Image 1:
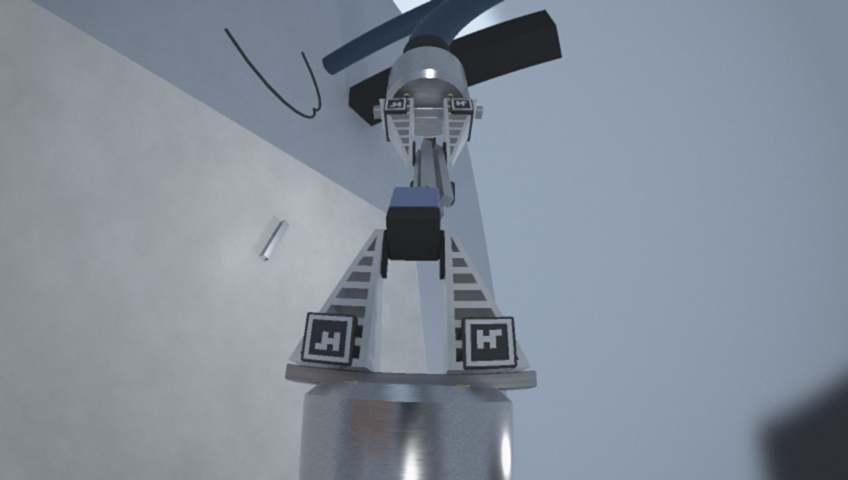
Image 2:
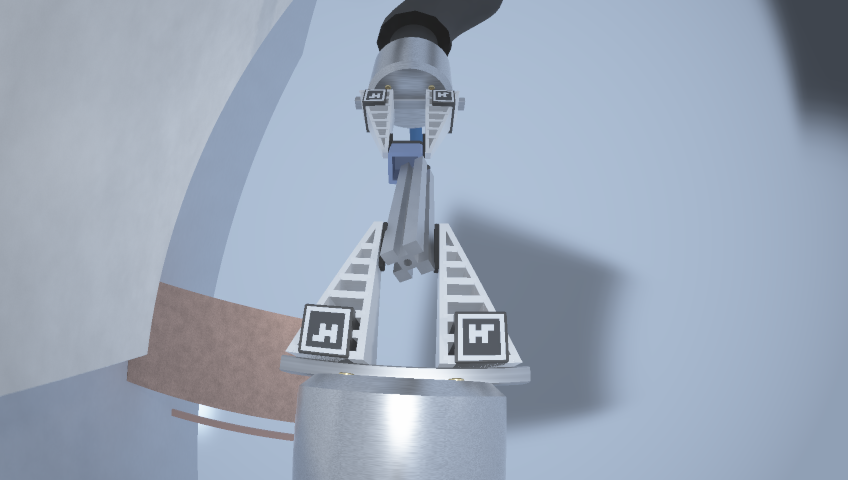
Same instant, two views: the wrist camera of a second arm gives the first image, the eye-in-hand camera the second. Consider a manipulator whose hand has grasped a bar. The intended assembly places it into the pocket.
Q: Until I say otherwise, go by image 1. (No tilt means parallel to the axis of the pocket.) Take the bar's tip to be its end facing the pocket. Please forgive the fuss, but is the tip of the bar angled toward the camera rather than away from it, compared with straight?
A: No
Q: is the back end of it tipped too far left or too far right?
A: left
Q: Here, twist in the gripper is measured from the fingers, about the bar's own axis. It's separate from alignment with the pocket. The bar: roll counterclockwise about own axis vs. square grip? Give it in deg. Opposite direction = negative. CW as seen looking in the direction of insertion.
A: 28
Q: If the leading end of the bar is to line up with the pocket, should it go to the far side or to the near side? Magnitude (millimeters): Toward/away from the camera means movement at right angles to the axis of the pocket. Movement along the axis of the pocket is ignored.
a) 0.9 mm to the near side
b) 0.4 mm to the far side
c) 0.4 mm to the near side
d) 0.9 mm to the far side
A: d
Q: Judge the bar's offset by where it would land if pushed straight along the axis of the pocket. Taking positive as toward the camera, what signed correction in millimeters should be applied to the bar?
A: -0.9 mm
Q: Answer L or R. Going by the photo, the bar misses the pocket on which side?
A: R
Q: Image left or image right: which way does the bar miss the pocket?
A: Image right
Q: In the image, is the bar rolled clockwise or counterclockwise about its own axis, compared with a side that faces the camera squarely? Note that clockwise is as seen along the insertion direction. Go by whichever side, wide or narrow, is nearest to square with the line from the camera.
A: Counterclockwise
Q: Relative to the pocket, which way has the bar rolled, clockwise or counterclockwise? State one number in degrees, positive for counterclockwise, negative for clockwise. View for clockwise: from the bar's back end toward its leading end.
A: 28
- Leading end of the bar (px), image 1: (432, 204)
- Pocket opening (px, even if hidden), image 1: (416, 207)
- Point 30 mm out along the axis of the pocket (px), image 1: (418, 185)
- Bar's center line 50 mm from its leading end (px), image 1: (430, 169)
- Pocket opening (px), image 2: (405, 168)
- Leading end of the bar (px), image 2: (417, 171)
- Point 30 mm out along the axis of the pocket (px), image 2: (402, 187)
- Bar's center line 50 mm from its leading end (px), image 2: (413, 210)
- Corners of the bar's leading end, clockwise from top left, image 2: (400, 165), (422, 155), (433, 176), (412, 185)
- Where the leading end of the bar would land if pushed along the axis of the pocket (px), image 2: (417, 169)
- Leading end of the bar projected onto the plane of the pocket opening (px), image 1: (432, 206)
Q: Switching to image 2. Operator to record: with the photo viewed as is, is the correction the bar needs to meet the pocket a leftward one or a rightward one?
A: Leftward
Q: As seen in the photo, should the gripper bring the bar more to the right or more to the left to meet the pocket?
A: It should bring it more to the left.
